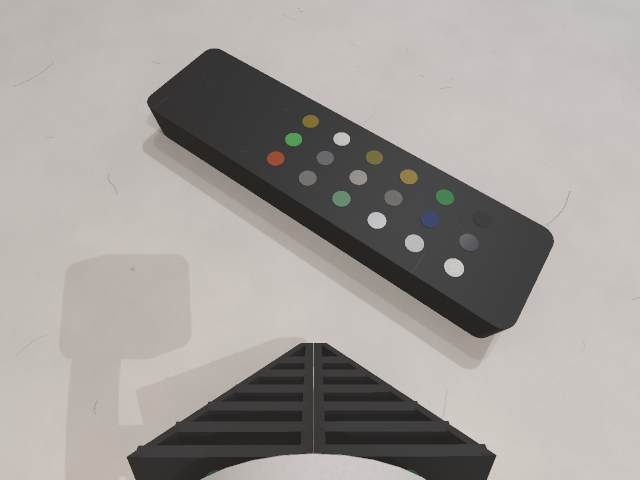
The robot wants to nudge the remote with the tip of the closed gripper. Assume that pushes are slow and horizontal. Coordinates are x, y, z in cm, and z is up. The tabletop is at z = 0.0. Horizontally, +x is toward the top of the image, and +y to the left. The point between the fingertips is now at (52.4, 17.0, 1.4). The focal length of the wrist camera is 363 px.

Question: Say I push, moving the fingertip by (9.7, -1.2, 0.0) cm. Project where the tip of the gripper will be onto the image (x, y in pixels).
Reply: (342, 127)

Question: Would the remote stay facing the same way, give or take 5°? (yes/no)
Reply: no

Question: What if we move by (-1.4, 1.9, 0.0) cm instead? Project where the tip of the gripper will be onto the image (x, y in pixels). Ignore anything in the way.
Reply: (253, 406)

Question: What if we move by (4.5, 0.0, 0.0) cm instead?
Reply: (314, 235)

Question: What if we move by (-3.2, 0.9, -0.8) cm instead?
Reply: (282, 469)
